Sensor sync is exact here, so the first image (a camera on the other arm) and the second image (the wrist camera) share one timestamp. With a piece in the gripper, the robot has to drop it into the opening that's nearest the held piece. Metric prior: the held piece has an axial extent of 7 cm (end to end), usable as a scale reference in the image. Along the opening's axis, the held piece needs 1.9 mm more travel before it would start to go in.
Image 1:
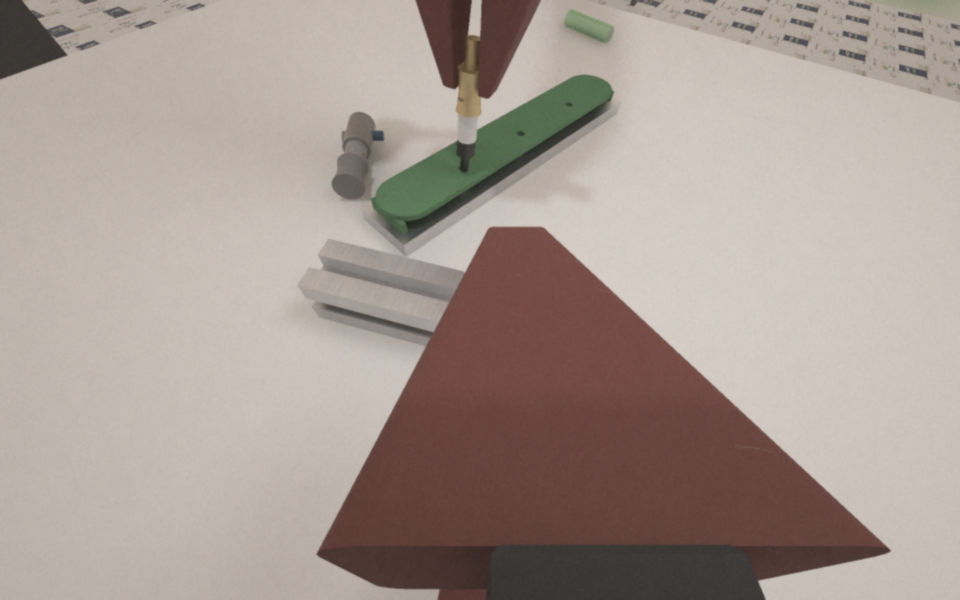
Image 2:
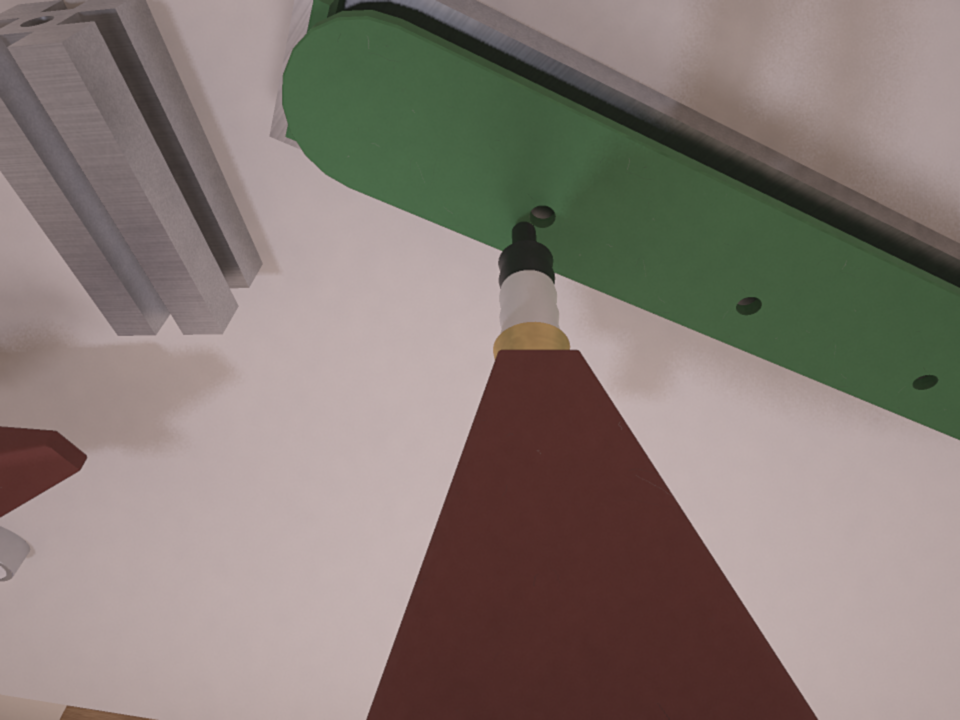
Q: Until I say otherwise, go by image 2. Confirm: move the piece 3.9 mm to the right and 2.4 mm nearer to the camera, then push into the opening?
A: No. Tilt the piece's back end 6° to the left, pivoting on its tip. Then make that move, and guide it straight in.
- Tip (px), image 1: (464, 170)
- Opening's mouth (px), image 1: (463, 168)
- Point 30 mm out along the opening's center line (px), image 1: (462, 123)
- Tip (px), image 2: (523, 229)
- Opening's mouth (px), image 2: (542, 216)
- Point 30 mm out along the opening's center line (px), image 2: (536, 306)
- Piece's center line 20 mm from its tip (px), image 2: (527, 289)
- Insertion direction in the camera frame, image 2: [0.10, -0.71, 0.70]
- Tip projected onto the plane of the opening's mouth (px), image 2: (523, 224)
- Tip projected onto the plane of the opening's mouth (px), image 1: (464, 172)
